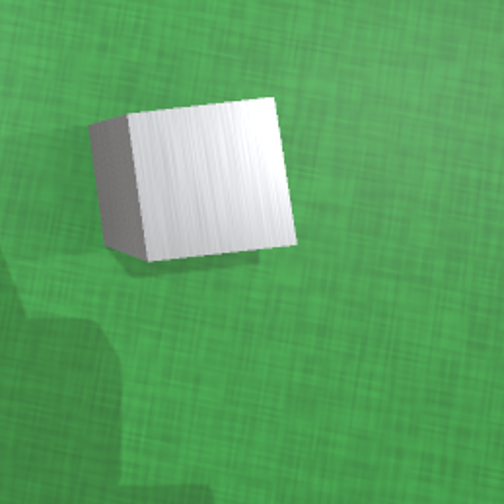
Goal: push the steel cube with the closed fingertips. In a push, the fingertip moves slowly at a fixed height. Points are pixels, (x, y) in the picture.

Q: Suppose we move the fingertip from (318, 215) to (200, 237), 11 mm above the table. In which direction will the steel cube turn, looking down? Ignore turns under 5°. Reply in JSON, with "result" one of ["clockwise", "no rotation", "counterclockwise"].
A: {"result": "clockwise"}
